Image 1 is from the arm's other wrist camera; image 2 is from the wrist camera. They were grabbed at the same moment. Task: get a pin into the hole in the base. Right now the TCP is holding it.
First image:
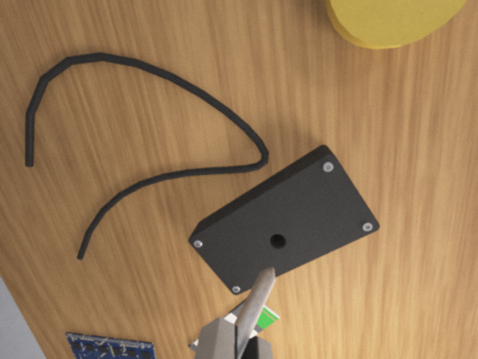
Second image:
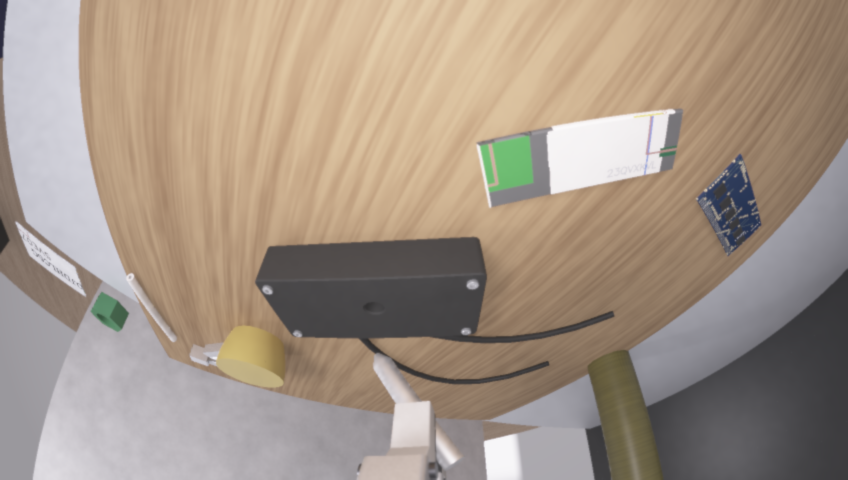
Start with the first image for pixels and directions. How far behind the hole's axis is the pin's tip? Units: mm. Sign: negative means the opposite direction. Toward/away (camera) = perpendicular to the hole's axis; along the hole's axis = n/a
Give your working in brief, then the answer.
The first image: tip at (271, 267), hole at (277, 241)
The second image: tip at (376, 355), hole at (374, 308)
Let g be the gap along the axis, d the offset away from the first image's camera, and s the offset to the right in the first image
s ≈ -2.2 mm
In the first image it looks 12.3 mm out along the axis: 0.56 g + 0.83 d + 0.01 s = 12.3
In the second image it looks 18.3 mm out along the axis: 0.85 g - 0.49 d - 0.22 s = 18.3
Solving: g = 21.3 mm, d = 0.5 mm
Final answer: 0.5

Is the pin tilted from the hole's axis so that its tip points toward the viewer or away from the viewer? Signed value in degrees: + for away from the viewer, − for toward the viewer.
-25
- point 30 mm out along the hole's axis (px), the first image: (276, 280)
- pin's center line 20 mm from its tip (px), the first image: (252, 308)
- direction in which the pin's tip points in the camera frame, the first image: [0.49, -0.64, 0.59]
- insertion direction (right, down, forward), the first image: [0.16, -0.34, 0.93]
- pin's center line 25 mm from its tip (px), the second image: (410, 404)
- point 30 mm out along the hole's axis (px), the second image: (369, 374)
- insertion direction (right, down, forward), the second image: [-0.02, -0.71, 0.70]
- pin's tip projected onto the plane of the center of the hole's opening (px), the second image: (379, 309)
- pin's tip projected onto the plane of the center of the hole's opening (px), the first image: (273, 241)

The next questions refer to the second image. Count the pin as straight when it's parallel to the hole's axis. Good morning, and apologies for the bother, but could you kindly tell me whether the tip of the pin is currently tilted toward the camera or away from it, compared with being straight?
Away

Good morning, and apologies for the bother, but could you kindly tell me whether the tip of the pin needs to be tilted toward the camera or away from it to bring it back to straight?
Toward
